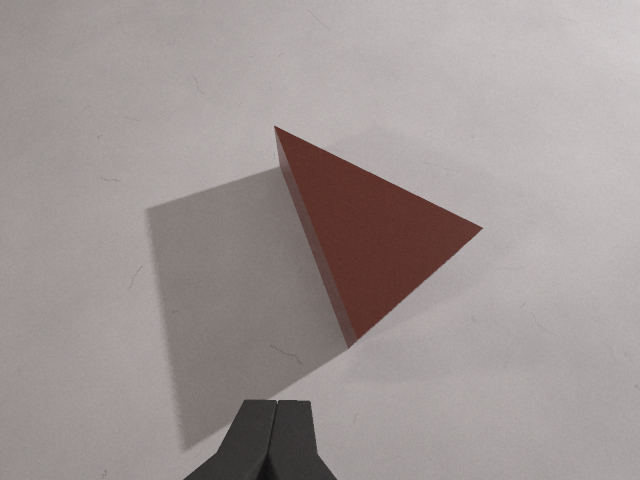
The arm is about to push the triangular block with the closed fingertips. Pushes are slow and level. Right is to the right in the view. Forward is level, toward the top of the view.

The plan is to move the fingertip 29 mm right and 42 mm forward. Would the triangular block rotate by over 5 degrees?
Yes

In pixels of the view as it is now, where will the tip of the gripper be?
(366, 278)

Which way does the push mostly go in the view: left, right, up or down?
up

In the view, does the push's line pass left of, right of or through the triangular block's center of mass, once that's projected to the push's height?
Right of it

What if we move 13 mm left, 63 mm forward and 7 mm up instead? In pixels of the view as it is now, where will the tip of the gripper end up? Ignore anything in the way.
(247, 214)

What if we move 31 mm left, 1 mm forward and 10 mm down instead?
(182, 411)

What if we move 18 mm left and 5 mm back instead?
(212, 434)

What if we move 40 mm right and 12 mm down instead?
(402, 411)
